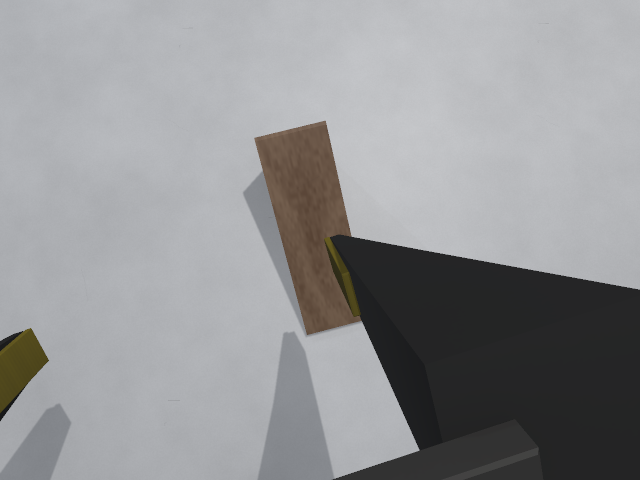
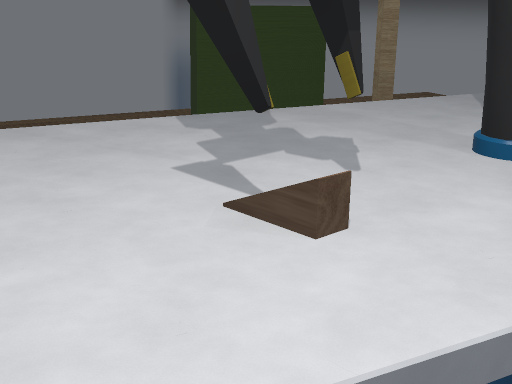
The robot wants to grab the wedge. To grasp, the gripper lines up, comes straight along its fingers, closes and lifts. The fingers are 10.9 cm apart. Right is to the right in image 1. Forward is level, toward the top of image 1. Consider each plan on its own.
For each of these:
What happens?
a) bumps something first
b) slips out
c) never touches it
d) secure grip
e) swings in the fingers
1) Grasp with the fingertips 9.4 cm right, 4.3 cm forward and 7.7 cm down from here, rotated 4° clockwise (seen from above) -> a
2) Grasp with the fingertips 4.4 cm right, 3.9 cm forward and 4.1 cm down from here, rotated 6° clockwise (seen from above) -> c
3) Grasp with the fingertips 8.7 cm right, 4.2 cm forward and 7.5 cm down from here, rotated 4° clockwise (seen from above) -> a
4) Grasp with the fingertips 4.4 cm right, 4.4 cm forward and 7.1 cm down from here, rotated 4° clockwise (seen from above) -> d
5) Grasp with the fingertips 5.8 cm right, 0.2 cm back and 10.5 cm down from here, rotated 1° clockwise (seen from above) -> a
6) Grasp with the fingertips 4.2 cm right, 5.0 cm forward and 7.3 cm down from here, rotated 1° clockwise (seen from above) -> d
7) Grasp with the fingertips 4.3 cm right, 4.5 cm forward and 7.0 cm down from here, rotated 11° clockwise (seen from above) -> d
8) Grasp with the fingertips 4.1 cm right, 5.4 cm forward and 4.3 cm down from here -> c
